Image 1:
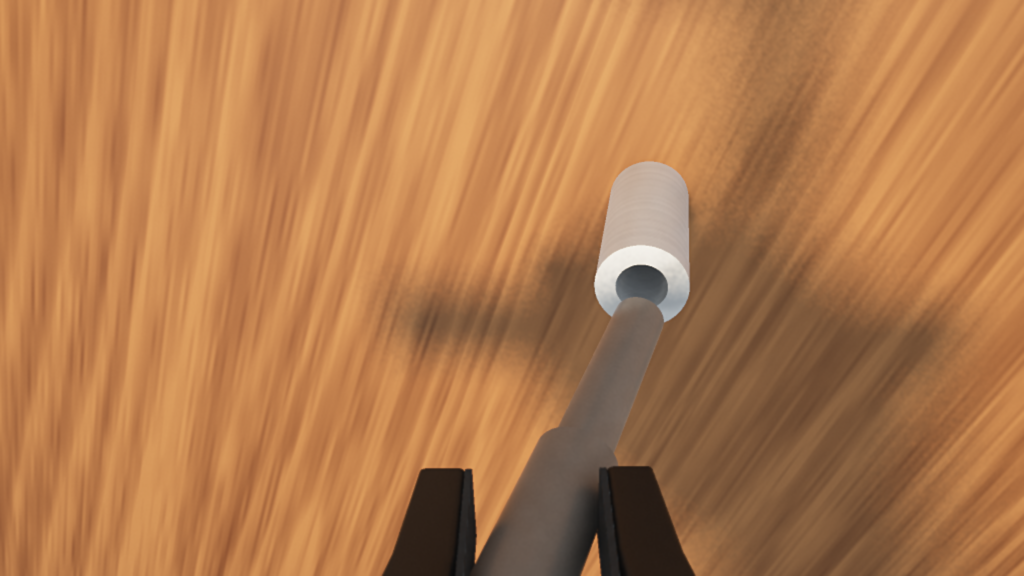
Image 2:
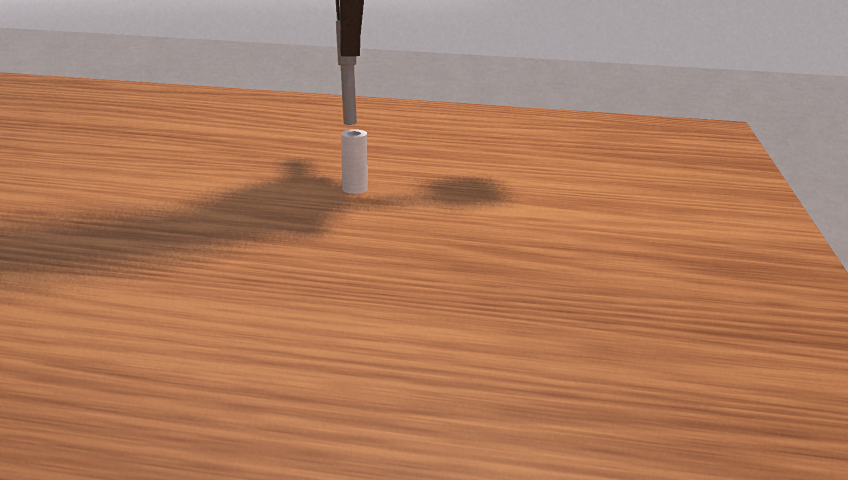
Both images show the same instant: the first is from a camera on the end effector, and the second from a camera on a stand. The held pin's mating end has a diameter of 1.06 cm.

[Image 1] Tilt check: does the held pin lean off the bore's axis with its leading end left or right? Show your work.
Leading end at [639, 317]
50 mm back along its center line: [569, 477]
If it were straight, that would be at [626, 484]
The difference has a component of 57.7 px left
At about 6.23 px/mm, that's 57.7 / 6.23 = 9.3 mm
Its tail end leans asin(9.3 / 50) = 11° that way, so its leading end points right
Final answer: Right
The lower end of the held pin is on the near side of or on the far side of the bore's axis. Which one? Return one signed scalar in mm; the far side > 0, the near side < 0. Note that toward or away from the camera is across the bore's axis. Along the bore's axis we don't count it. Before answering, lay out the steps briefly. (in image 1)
Image 1: leading end at [639, 317], bore at [641, 287]
Image 2: leading end at [350, 124], bore at [353, 133]
Let g be the gap along the axis, d the offset away from image 1's camera, and s the offset to the right in image 1
s ≈ 0.1 mm
In image 1 it looks 6.3 mm out along the axis: 0.51 g + 0.86 d = 6.3
In image 2 it looks 7.2 mm out along the axis: 0.95 g - 0.03 d - 0.3 s = 7.2
Solving: g = 7.7 mm, d = 2.8 mm
Final answer: 2.8
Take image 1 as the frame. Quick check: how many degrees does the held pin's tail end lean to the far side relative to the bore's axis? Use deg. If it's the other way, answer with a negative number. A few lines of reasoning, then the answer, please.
If it were straight, the held pin would be seen about 33° from end-on
It's seen about 35° from end-on
Its tail end leans 35 - 33 = 2° to the far side, so its leading end points to the near side
Final answer: 2
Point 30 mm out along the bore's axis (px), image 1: [634, 368]
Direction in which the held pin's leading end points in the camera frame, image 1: [0.35, -0.50, 0.79]
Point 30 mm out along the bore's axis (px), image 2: [353, 96]
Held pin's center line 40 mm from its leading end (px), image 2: [347, 72]
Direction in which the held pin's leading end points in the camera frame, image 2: [0.03, 0.97, 0.26]
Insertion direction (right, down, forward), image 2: [-0.02, 0.90, 0.43]
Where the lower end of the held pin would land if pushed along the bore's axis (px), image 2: [350, 133]
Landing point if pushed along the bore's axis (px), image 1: [641, 298]
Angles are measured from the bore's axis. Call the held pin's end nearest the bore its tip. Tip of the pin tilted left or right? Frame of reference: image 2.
Right
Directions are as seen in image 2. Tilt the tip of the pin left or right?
Left
